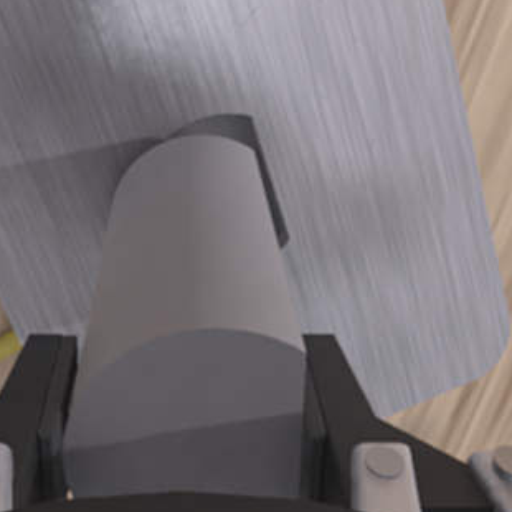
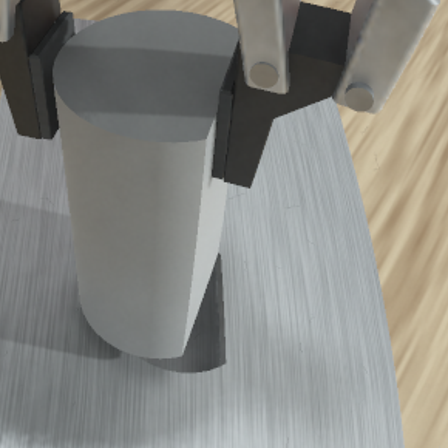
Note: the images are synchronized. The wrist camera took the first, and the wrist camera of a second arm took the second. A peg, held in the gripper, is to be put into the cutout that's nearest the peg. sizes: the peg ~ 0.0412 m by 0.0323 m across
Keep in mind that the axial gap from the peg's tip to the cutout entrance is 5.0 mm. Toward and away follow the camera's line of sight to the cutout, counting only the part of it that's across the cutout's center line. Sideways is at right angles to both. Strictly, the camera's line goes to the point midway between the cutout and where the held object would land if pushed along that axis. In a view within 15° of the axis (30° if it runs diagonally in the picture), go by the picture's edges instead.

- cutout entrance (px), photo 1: (224, 197)
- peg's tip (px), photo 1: (200, 218)
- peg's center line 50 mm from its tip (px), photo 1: (208, 363)
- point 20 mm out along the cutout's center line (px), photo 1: (245, 238)
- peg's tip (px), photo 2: (158, 289)
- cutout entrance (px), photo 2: (180, 301)
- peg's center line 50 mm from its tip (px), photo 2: (164, 145)
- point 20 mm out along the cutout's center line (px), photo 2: (198, 258)
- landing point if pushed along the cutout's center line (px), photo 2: (154, 299)
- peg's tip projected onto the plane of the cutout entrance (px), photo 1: (196, 209)
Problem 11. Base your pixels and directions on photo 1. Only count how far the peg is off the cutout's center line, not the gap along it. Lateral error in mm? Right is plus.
-7.1 mm
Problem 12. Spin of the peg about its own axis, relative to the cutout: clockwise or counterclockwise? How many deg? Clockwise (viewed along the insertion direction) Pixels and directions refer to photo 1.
clockwise, 18°
